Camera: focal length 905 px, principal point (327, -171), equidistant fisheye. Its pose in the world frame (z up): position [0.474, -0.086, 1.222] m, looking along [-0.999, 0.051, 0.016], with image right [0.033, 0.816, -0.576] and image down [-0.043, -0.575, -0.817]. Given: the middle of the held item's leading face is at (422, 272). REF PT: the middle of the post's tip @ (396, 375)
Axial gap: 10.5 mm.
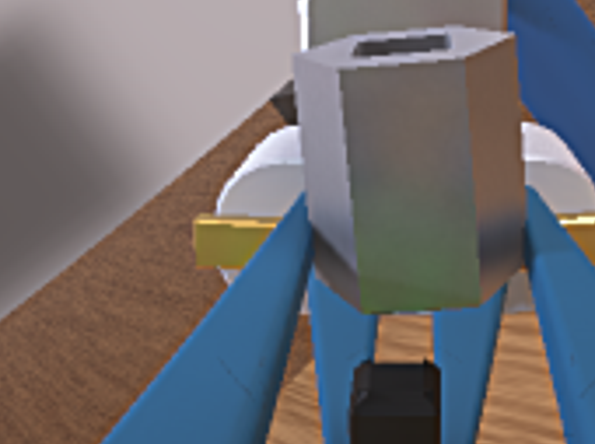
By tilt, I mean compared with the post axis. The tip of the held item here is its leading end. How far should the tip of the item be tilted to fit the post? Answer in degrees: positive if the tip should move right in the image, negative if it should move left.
-4°
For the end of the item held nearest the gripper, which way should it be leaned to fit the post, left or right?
right
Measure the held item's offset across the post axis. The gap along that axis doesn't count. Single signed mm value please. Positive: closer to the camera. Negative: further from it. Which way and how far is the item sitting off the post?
-5
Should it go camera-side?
Yes.
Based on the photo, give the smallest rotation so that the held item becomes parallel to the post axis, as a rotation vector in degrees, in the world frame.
[-4, 4, -2]
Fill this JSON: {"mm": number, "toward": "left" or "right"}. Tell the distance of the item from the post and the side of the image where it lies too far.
{"mm": 3, "toward": "right"}
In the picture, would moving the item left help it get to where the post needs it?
Yes
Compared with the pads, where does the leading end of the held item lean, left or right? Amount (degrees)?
Right, 4°
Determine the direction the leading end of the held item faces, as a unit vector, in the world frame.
[0.04, -0.50, -0.87]
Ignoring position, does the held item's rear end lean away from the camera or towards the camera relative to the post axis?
Away
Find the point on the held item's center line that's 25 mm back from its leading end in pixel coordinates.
(403, 46)
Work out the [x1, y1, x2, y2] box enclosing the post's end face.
[356, 356, 433, 396]
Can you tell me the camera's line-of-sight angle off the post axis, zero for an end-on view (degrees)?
55°
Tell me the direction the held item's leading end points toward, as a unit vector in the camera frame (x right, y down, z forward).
[0.09, 0.99, -0.08]
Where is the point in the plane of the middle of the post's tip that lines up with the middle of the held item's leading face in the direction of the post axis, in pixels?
(421, 352)
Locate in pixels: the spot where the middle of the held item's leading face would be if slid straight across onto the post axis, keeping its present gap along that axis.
(396, 293)
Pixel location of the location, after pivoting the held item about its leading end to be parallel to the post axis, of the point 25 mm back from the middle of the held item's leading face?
(422, 49)
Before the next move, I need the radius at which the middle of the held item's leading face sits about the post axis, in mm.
5 mm
